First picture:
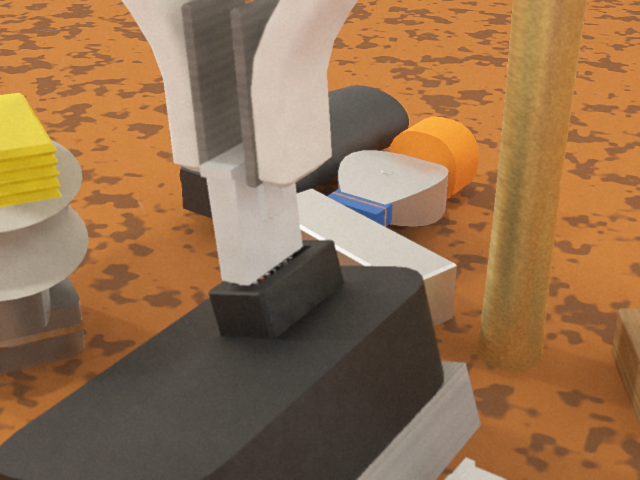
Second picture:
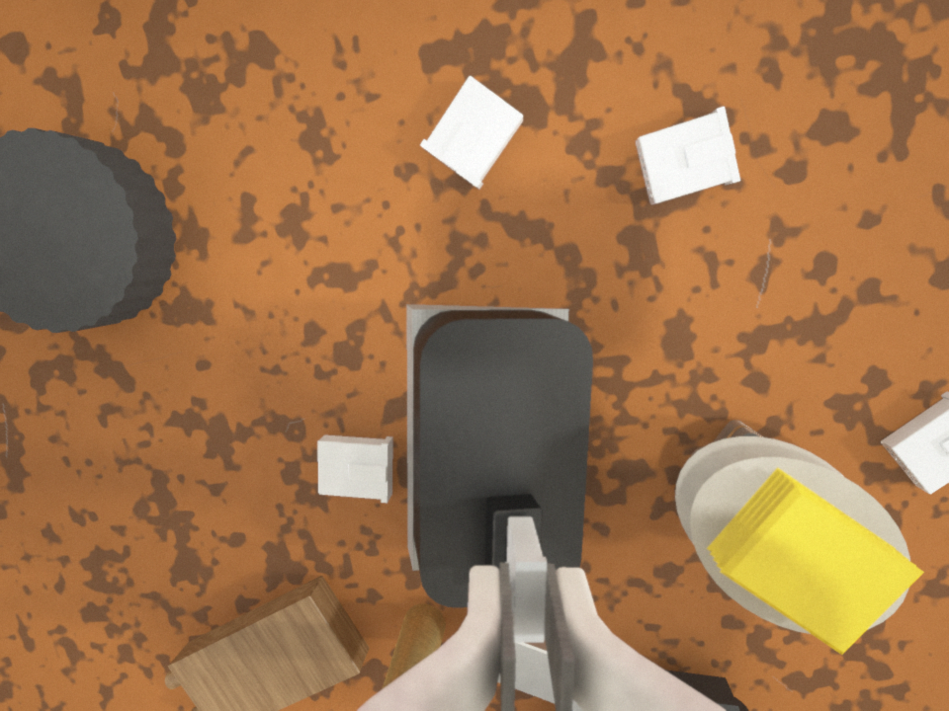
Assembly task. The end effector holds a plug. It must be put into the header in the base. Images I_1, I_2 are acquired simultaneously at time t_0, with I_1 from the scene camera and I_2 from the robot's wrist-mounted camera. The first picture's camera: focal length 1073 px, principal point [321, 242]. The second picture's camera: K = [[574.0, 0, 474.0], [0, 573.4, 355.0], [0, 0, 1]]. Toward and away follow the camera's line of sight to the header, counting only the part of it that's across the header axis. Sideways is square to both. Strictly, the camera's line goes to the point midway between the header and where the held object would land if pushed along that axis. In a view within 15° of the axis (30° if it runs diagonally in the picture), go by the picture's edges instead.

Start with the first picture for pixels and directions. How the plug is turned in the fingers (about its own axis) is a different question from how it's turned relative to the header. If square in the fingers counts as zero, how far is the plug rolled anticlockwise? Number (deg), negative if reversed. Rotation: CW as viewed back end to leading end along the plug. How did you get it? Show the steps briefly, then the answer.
Across its leading end, its midline runs from [250, 261] to [277, 266]
Square in the fingers, that would run from [250, 261] to [277, 266]
So it's rolled about 0°
So: 0
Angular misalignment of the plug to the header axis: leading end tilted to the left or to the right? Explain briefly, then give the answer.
Leading end at [263, 263]
10 mm back along its center line: [257, 216]
If it were straight, that would be at [250, 215]
The difference has a component of 6.2 px to the right
At about 5.23 px/mm, that's 6.2 / 5.23 = 1.2 mm
Its back end leans asin(1.2 / 10) = 7° that way, so its leading end points to the left
So: left
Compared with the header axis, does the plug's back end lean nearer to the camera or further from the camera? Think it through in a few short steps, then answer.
If it were straight, the plug would be seen about 71° from end-on
It's seen about 65° from end-on
Its back end leans 71 - 65 = 6° nearer to the camera, so its leading end points further from the camera
So: nearer
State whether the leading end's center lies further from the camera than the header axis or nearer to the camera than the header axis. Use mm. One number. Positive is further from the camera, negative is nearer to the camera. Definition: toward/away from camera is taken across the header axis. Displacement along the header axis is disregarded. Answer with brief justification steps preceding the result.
The first picture: leading end at [263, 263], header at [272, 264]
The second picture: leading end at [519, 549], header at [517, 554]
Let g be the gap along the axis, d the offset away from the first picture's camera, and s the offset to the right in the first picture
s ≈ -1.6 mm
In the first picture it looks 0.7 mm out along the axis: 0.95 g + 0.32 d = 0.7
In the second picture it looks -1.0 mm out along the axis: 0.55 g + 0.8 d + 0.22 s = -1.0
Solving: g = 1.3 mm, d = -1.7 mm
So: -1.7
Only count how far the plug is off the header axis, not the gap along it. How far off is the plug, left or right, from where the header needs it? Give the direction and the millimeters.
1.6 mm left
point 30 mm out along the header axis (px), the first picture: [233, 118]
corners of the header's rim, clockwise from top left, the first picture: [230, 284], [286, 245], [312, 245], [257, 285]
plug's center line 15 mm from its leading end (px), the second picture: [525, 581]
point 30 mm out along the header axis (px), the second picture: [552, 625]
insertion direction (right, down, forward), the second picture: [-0.19, -0.19, 0.96]
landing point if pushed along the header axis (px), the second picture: [518, 546]
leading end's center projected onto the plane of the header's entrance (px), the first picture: [265, 269]
